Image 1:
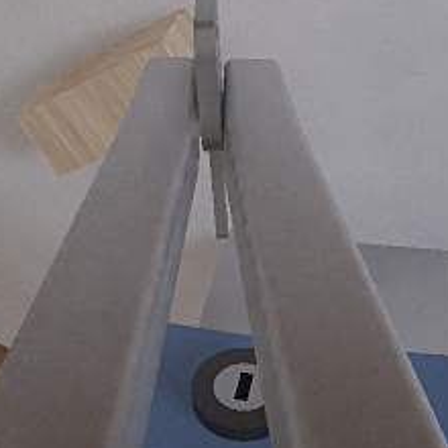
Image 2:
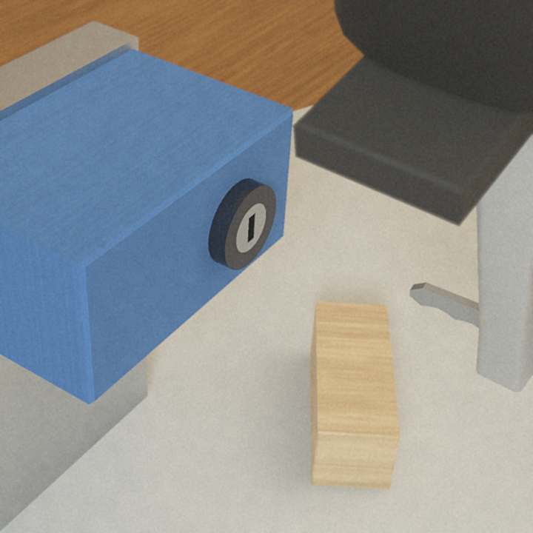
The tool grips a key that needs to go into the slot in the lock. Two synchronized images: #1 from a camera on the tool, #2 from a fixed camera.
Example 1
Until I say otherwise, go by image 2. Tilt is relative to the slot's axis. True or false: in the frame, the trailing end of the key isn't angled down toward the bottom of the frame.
True

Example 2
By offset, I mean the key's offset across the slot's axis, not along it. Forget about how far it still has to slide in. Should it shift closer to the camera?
Yes

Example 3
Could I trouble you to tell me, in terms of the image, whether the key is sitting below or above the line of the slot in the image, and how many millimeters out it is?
Above, 1.7 mm

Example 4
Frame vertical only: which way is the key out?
Toward the top

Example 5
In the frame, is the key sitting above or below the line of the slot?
Above
